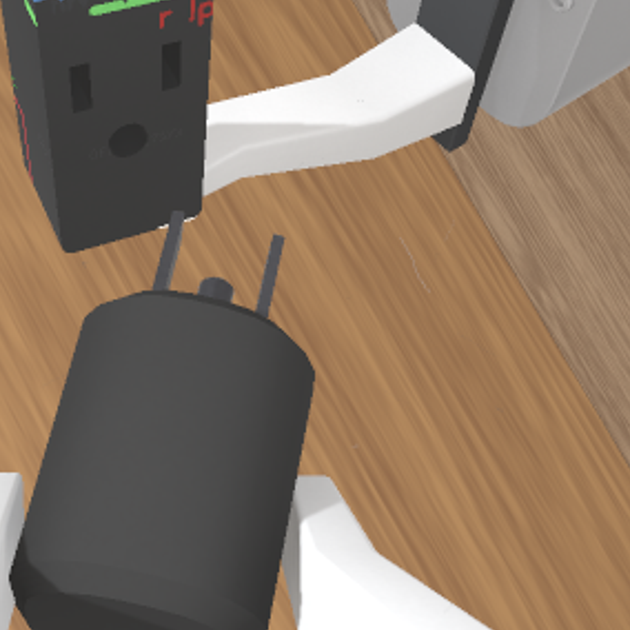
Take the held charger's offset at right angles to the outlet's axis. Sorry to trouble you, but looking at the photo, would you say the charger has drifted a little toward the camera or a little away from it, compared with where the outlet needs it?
away
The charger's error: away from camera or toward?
Away from the camera.
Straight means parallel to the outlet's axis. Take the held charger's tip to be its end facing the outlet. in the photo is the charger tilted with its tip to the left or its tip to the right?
right
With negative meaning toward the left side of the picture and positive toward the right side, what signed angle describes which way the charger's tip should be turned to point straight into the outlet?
-33.5°
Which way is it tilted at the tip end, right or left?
right
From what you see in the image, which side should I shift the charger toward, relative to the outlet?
The left
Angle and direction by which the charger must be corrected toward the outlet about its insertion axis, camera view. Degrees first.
2.6° counterclockwise
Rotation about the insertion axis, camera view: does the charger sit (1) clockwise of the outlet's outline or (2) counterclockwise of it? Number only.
1
